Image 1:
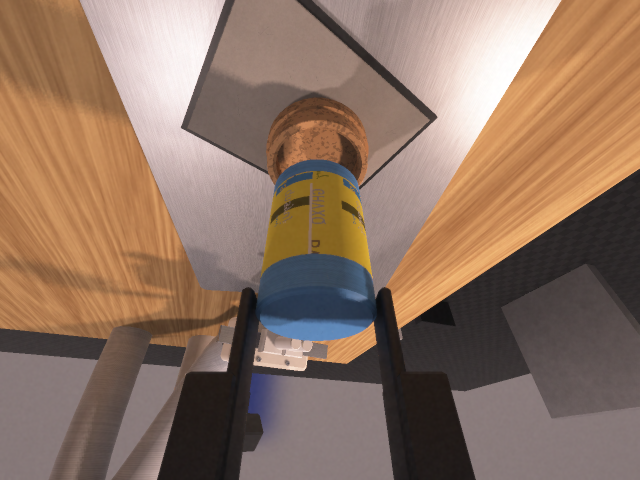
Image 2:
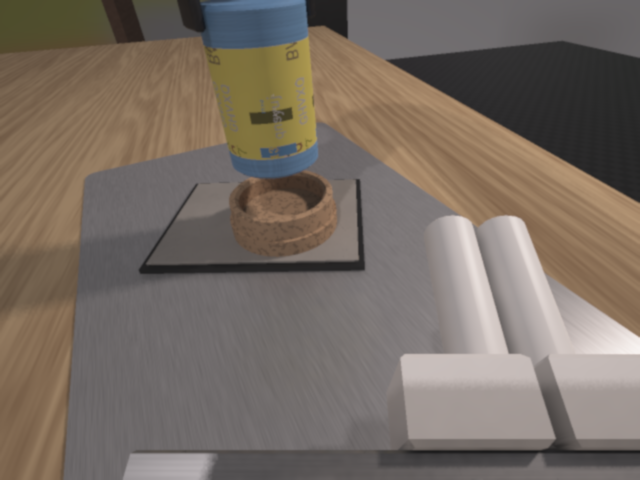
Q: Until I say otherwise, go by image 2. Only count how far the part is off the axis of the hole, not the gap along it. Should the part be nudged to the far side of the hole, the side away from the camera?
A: Yes
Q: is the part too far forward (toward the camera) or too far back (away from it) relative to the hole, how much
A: too far forward, 1.2 mm
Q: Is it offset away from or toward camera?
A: Toward
